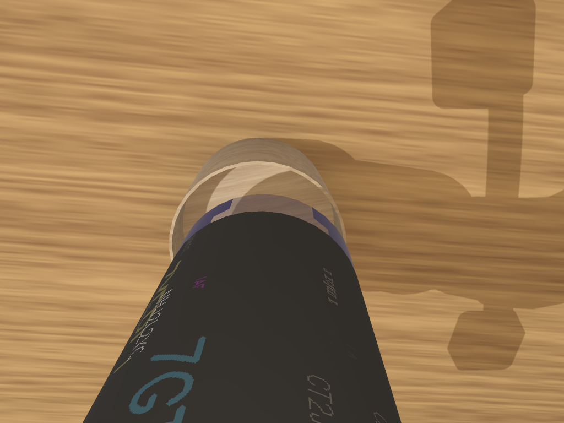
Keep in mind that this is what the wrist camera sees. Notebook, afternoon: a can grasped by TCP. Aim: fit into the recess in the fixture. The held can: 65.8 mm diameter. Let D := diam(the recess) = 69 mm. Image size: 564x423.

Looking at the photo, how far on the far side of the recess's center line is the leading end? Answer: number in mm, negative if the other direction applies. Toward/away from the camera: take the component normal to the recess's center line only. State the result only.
5.3

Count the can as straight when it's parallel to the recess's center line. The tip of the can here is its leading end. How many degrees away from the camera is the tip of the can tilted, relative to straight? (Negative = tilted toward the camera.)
-1.8°

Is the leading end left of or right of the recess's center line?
right

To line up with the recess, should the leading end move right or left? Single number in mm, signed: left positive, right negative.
2.5

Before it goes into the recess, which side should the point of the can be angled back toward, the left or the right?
It should be angled back toward the left.

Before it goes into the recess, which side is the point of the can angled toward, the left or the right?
It's angled toward the right.
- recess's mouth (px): (258, 248)
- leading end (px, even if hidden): (265, 275)
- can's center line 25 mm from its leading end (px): (261, 311)
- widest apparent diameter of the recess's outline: 171 px
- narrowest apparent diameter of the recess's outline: 157 px
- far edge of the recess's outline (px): (258, 322)
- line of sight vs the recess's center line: 22.7°
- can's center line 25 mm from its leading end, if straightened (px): (265, 309)
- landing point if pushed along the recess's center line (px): (264, 260)
